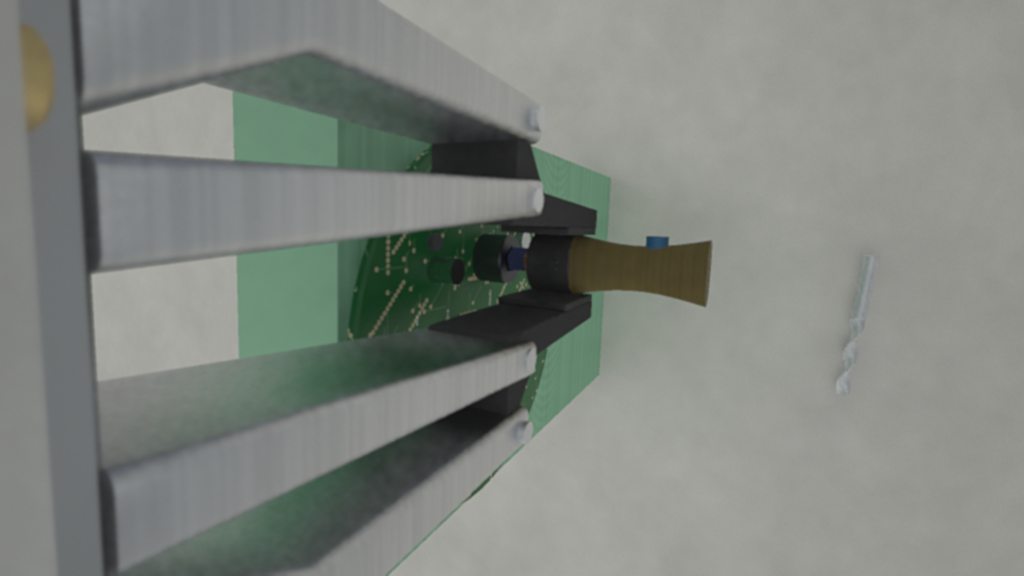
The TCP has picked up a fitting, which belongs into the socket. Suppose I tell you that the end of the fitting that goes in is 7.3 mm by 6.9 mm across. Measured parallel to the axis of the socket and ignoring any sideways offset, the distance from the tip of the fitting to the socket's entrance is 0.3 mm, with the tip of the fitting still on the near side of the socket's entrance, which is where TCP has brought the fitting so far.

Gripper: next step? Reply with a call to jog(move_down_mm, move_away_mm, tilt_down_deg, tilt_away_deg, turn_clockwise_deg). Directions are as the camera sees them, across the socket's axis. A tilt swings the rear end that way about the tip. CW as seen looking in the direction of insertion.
jog(0.1, -0.2, 0, 0, 0)
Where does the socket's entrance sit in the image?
(511, 259)
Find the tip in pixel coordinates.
(512, 259)
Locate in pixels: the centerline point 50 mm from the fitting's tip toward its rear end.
(680, 271)
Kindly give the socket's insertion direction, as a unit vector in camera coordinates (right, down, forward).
[-0.89, -0.08, 0.45]
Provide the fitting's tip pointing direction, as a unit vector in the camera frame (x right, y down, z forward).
[-0.89, -0.08, 0.44]
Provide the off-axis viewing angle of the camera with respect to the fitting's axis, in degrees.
63.9°
